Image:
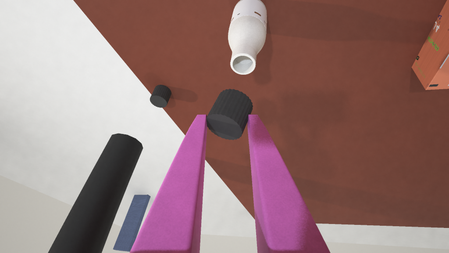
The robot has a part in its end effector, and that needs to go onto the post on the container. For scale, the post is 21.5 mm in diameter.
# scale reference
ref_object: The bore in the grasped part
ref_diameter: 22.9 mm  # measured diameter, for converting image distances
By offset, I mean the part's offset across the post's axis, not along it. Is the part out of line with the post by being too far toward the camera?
No
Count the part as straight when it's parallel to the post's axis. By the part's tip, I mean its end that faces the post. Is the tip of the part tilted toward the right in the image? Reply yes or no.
yes
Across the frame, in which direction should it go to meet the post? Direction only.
right
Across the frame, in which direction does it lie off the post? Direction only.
left
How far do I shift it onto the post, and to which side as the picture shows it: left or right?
1.5 mm to the right
